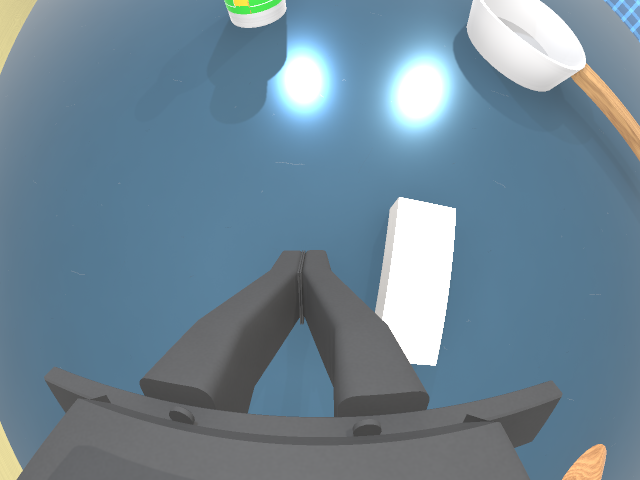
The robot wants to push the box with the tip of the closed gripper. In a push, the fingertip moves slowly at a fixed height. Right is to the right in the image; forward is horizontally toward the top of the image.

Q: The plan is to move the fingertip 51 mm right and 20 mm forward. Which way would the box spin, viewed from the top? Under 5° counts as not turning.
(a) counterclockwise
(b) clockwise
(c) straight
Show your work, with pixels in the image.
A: The push goes from (304, 273) to (406, 232).
In the image, it goes mostly right.
The center of mass is at (413, 282).
The push's line passes above the center of mass.
Pushing right, above the center of mass, turns it clockwise.
Answer: b
